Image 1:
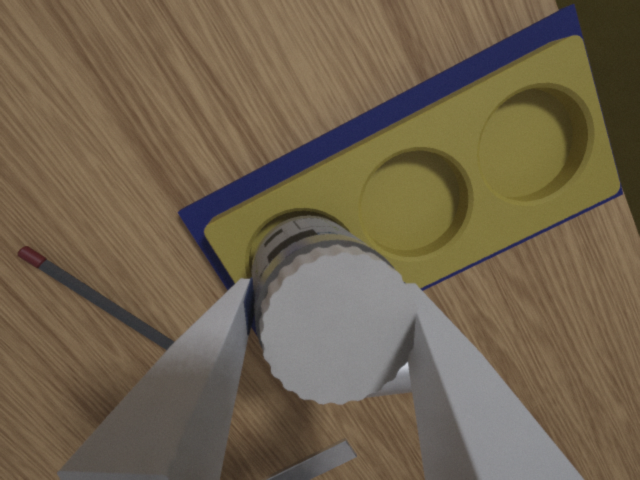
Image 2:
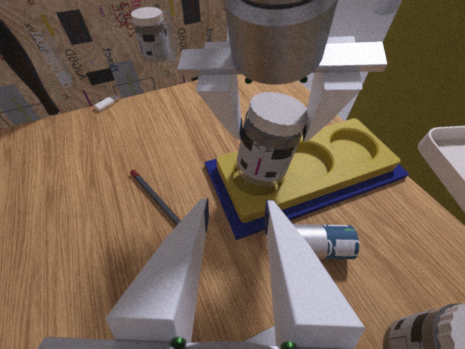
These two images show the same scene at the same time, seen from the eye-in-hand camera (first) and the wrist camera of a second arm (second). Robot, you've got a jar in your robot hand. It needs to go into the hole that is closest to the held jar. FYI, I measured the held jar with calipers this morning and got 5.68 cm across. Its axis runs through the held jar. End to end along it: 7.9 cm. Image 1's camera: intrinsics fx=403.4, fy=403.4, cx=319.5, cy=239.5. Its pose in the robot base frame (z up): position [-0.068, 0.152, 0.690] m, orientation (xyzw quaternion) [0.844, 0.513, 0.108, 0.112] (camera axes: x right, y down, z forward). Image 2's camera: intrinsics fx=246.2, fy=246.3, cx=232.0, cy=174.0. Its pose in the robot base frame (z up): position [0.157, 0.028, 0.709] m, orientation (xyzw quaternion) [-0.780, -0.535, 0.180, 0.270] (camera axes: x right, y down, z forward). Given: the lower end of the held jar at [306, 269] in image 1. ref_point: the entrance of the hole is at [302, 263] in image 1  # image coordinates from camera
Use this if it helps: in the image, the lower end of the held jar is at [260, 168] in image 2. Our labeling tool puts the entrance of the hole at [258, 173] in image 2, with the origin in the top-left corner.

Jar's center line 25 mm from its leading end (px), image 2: [265, 151]
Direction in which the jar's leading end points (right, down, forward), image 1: [-0.18, -0.19, 0.96]
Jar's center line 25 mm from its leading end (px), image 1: [314, 283]
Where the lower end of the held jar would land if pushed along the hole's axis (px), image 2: [259, 173]
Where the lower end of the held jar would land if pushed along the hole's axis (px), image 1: [306, 262]
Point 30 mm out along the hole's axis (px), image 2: [260, 156]
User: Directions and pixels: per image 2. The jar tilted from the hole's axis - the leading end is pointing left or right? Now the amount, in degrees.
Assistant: 6° left
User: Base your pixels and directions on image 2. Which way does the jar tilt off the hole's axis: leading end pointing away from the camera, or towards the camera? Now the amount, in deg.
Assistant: 7° towards
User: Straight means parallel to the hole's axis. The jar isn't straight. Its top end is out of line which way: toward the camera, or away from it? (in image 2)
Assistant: away
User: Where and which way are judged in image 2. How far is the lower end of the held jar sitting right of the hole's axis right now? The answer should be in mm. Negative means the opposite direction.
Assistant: 2
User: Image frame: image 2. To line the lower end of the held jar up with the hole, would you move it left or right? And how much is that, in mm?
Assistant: 2 mm left
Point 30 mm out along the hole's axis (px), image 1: [304, 286]
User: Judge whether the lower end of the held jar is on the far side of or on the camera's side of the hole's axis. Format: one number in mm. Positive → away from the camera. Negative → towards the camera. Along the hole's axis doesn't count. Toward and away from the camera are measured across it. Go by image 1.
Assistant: 0
